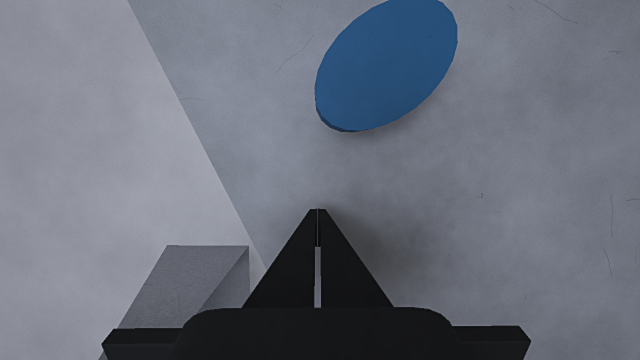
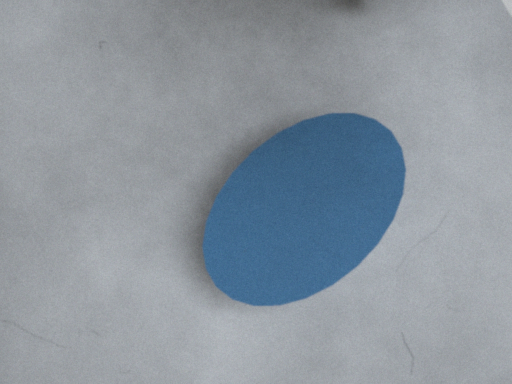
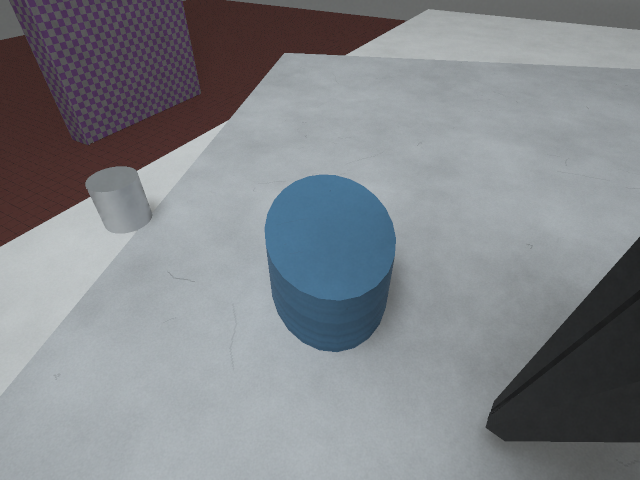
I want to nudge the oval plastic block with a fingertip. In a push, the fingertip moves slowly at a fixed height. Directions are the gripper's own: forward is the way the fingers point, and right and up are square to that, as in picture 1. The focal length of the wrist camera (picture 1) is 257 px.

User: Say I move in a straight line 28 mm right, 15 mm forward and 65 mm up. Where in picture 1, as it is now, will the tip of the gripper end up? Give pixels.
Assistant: (364, 103)

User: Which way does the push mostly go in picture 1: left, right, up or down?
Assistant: up

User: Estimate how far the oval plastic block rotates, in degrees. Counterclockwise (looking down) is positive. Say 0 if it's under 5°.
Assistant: 0

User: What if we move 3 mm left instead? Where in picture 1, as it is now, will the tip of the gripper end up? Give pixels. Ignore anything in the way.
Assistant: (312, 212)

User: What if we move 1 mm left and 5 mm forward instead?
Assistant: (316, 208)
